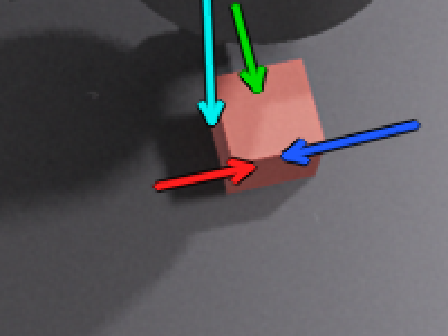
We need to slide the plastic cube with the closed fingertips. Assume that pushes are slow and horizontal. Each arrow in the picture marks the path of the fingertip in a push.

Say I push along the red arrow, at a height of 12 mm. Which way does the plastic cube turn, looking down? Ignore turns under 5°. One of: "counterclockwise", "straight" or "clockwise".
counterclockwise

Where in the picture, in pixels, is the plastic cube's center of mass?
(264, 127)

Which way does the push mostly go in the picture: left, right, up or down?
right

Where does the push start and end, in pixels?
From (157, 186) to (250, 167)
